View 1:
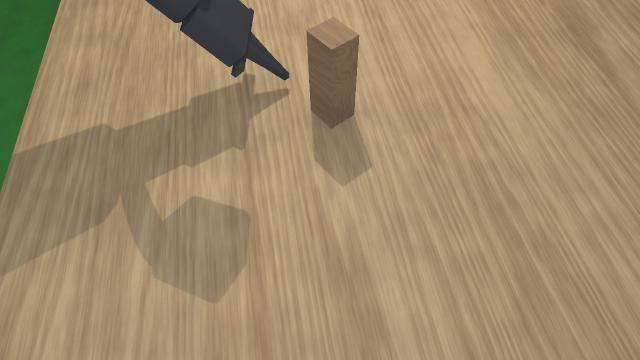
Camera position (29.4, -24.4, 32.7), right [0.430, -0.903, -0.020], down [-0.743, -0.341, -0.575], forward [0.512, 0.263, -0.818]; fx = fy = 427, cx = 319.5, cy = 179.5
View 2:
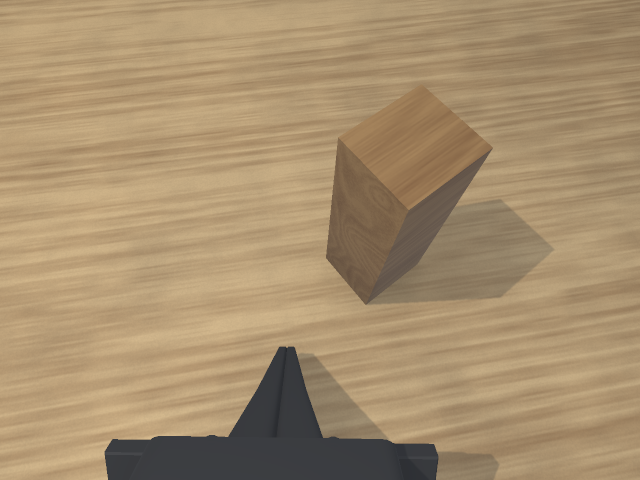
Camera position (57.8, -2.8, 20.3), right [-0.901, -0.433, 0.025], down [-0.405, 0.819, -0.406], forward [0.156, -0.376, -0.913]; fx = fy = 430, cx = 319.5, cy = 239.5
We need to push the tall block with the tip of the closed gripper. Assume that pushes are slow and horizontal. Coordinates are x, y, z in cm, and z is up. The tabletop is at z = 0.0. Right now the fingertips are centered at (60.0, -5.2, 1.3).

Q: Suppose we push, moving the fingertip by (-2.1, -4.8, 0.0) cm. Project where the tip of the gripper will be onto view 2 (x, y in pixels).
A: (375, 279)

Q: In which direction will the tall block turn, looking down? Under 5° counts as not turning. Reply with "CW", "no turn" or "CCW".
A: CCW
